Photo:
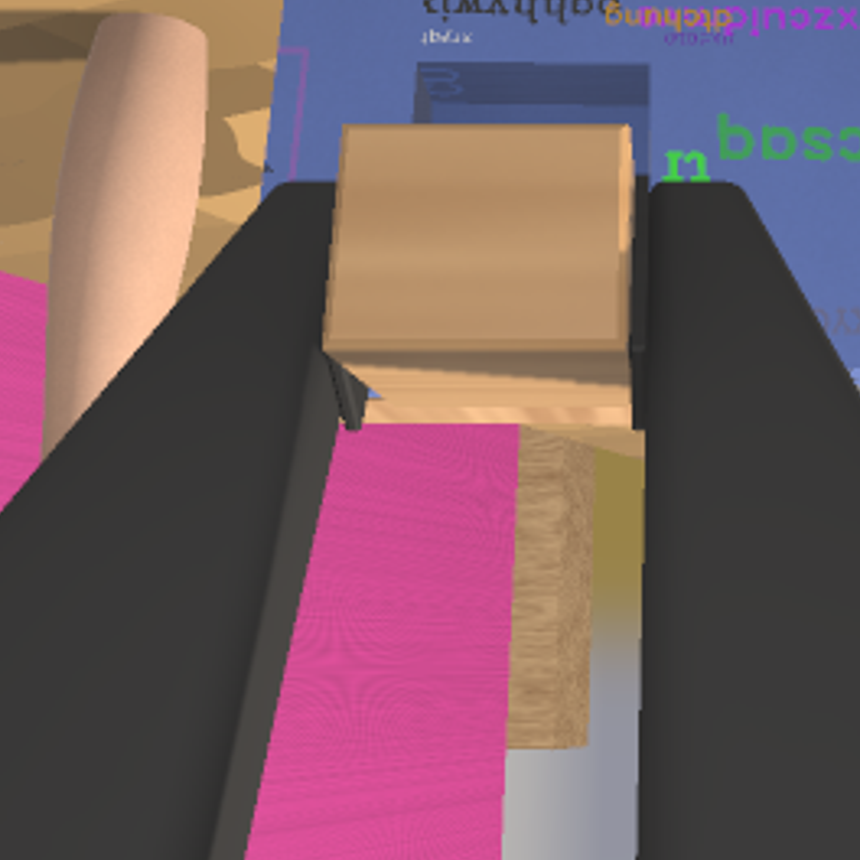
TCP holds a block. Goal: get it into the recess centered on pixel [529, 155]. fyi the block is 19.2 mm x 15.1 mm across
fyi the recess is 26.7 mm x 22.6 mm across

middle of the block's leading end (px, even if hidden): (520, 313)
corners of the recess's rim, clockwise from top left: (416, 61), (650, 63), (648, 254), (402, 252)
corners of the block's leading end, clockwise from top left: (415, 230), (632, 230), (630, 400), (403, 400)
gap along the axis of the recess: 35.3 mm
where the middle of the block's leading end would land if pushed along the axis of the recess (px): (546, 392)
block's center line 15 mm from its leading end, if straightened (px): (503, 264)

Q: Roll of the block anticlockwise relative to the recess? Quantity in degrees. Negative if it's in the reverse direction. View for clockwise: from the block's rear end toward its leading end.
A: 0

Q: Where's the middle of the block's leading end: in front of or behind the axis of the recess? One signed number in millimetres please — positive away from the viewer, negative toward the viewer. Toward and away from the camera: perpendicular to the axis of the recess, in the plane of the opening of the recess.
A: -26.1

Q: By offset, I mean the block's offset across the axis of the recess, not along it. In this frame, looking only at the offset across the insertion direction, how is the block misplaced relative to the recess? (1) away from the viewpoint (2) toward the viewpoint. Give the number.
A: 2

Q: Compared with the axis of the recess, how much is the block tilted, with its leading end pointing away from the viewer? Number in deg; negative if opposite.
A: 1

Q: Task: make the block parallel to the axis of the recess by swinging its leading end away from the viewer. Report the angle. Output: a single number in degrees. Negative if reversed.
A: -1
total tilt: 2°
